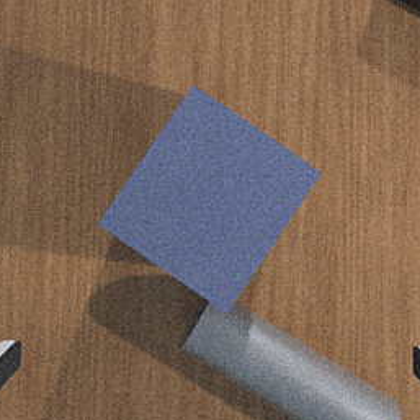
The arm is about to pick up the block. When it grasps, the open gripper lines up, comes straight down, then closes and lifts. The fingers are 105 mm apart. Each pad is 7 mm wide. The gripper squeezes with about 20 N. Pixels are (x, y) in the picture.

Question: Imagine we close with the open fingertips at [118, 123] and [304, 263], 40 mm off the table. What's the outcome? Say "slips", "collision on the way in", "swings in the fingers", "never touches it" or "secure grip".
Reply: secure grip
